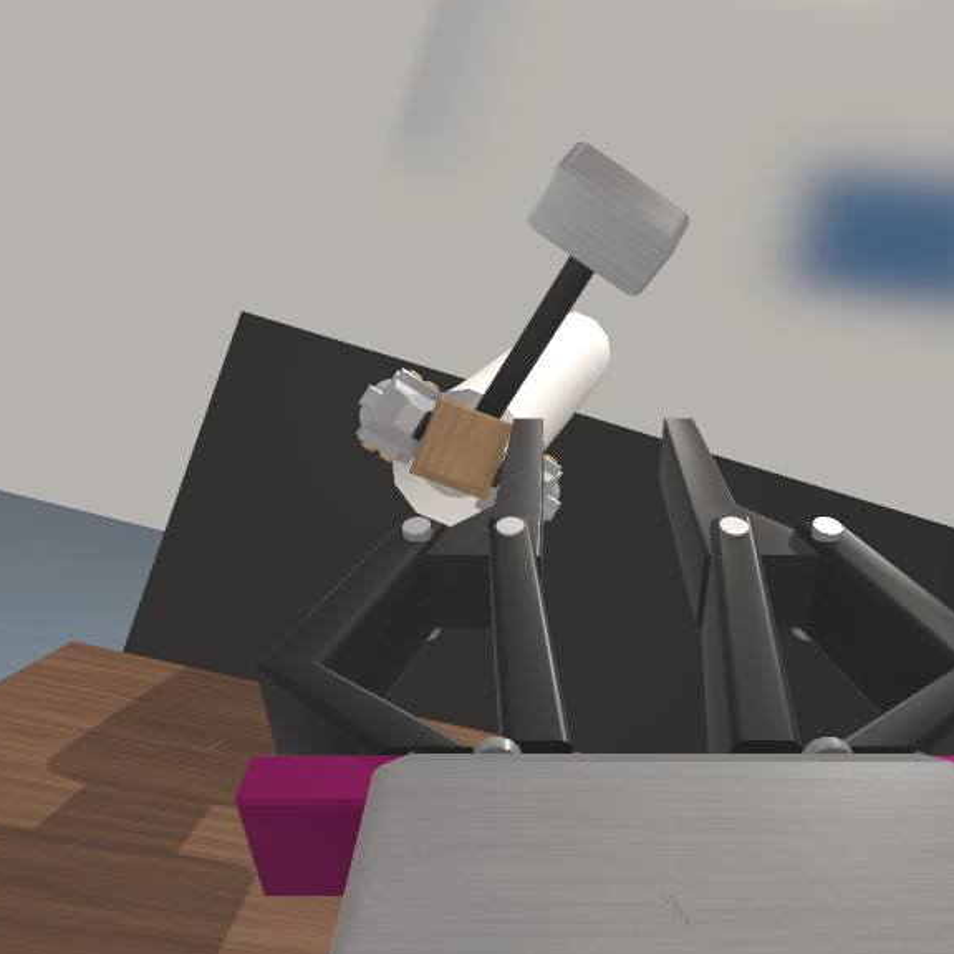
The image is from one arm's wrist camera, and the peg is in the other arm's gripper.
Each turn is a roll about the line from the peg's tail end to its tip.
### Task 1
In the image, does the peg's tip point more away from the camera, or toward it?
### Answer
Toward

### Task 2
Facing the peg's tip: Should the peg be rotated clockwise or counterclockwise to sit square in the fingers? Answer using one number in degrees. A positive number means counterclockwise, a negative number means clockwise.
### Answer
-11
